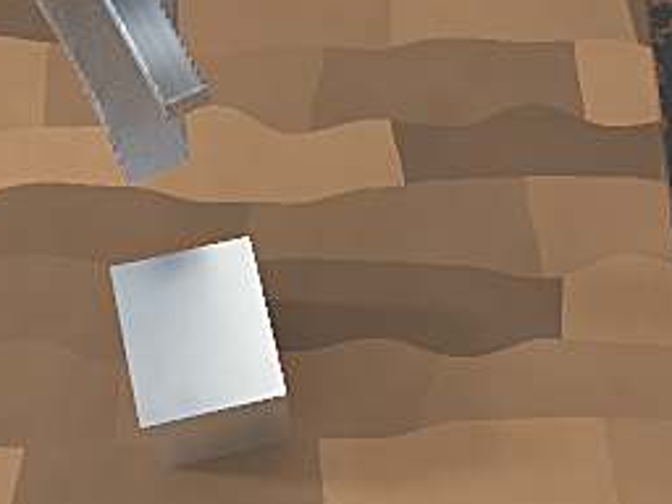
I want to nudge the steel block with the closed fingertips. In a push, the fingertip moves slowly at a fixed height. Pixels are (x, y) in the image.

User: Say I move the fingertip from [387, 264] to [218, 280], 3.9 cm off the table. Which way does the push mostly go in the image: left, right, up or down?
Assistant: left

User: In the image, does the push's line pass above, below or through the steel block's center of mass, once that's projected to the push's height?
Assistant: Above it

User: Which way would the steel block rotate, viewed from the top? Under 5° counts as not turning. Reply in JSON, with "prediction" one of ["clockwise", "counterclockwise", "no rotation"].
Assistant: {"prediction": "counterclockwise"}
